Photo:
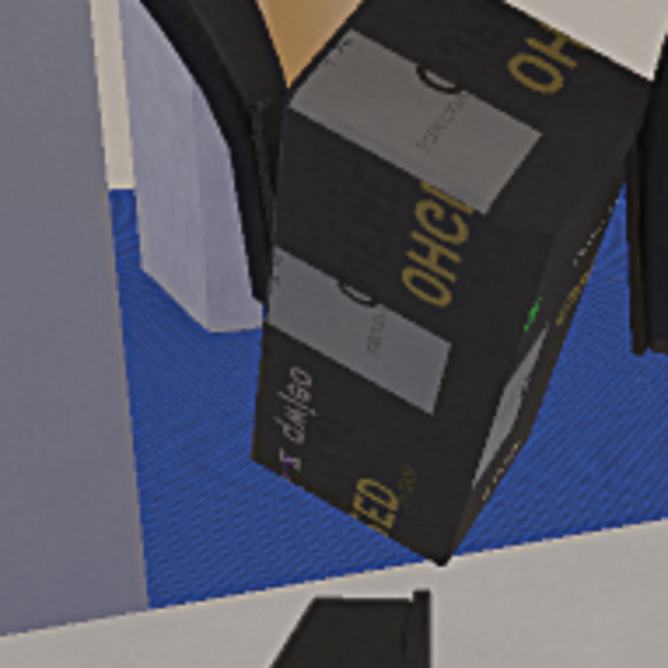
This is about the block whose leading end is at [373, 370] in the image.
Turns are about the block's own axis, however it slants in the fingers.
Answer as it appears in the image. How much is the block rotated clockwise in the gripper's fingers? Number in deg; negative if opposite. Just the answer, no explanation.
27
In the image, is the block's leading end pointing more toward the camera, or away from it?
Toward
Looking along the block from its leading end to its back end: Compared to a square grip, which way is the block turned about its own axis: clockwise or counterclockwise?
Clockwise
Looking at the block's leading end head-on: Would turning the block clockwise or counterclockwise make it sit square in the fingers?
Counterclockwise
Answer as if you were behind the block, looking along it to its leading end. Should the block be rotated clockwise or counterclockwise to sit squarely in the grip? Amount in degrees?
27° clockwise
